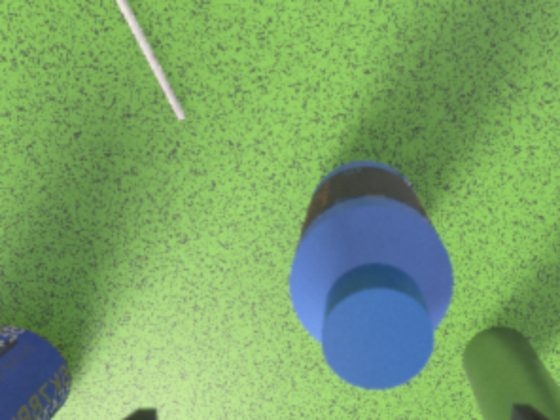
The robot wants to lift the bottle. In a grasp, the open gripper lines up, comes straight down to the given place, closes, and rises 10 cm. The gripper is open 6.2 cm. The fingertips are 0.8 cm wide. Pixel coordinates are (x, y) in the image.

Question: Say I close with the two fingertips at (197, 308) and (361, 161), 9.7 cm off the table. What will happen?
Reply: The fingers miss it, and close on air.
